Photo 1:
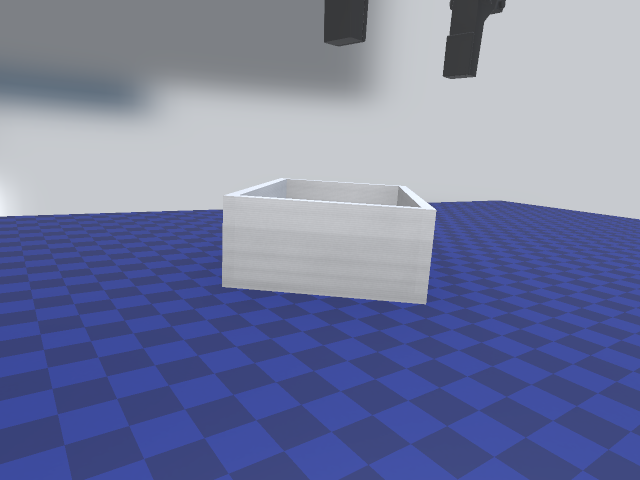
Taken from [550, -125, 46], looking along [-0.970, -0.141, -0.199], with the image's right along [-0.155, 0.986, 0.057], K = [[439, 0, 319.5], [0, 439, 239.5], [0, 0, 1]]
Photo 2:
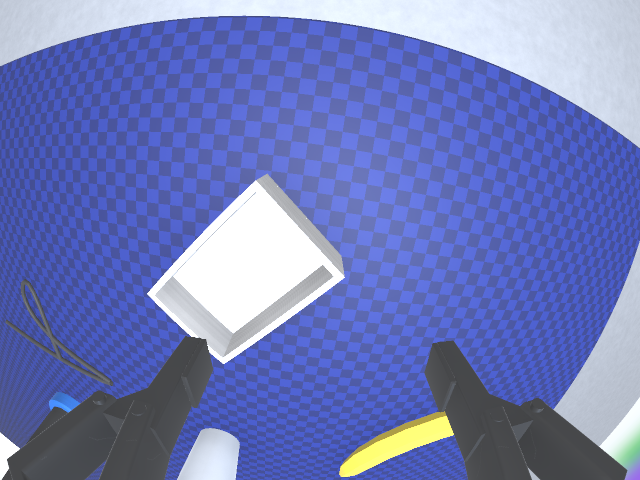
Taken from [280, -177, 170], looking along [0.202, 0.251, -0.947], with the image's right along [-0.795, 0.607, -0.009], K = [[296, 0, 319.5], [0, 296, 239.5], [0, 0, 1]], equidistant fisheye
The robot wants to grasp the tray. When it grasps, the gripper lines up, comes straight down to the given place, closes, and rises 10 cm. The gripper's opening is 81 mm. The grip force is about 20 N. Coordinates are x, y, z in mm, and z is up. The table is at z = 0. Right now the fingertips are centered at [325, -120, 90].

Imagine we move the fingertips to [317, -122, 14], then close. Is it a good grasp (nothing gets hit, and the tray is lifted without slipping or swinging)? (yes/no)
yes

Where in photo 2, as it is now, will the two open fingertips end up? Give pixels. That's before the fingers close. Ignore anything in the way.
[259, 260] and [398, 262]

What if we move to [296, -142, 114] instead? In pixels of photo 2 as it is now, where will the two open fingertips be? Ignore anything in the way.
[187, 309] and [508, 308]

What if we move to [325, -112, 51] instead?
[246, 313] and [411, 315]

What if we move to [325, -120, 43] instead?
[239, 294] and [400, 297]

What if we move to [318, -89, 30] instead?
[292, 315] and [431, 314]

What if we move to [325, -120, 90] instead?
[209, 353] and [427, 357]

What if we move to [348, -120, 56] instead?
[203, 328] and [366, 335]

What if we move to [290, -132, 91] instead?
[253, 285] and [497, 284]

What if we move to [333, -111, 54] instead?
[235, 326] and [401, 329]
